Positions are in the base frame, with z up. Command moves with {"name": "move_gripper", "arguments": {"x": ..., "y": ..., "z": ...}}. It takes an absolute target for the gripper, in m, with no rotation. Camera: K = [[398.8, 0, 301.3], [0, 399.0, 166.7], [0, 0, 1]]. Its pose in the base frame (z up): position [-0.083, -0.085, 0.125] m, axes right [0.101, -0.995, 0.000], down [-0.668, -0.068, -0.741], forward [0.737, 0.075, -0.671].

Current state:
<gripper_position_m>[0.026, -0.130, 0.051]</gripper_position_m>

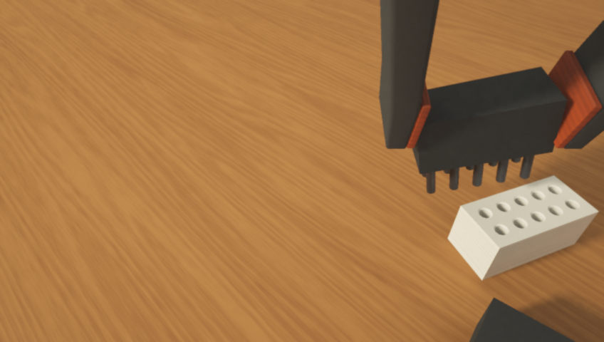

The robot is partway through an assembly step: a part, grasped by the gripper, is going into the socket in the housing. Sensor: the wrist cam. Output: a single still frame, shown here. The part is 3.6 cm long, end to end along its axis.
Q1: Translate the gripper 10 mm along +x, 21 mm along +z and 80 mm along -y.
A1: {"name": "move_gripper", "arguments": {"x": 0.036, "y": -0.210, "z": 0.072}}
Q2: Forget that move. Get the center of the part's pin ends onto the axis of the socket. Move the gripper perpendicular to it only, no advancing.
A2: {"name": "move_gripper", "arguments": {"x": 0.017, "y": -0.149, "z": 0.051}}
